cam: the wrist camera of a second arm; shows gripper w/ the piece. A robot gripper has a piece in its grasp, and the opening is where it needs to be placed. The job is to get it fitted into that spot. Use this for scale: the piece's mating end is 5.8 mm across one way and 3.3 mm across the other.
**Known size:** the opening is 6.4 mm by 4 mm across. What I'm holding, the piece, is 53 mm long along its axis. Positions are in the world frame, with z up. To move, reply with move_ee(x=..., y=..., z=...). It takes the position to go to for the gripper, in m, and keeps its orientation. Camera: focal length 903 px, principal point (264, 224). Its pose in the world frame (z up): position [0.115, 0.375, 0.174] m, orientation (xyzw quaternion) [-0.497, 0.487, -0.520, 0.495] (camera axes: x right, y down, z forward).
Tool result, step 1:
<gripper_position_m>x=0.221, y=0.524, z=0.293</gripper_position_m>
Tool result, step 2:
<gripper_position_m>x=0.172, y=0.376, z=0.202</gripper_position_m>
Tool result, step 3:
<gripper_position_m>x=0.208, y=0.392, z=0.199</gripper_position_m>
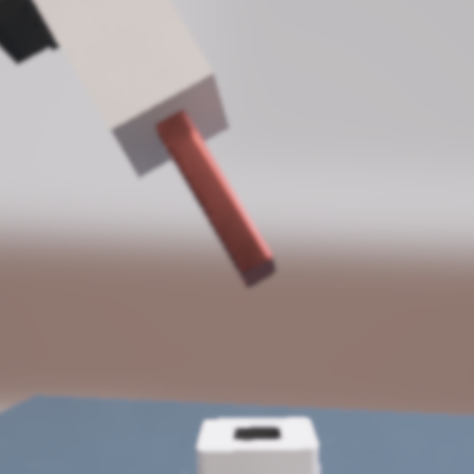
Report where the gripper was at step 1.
x=0.221, y=0.524, z=0.293

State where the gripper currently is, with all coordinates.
x=0.208, y=0.392, z=0.199

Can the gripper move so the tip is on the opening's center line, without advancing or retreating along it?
move_ee(x=0.199, y=0.392, z=0.199)

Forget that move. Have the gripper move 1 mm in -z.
move_ee(x=0.208, y=0.392, z=0.198)
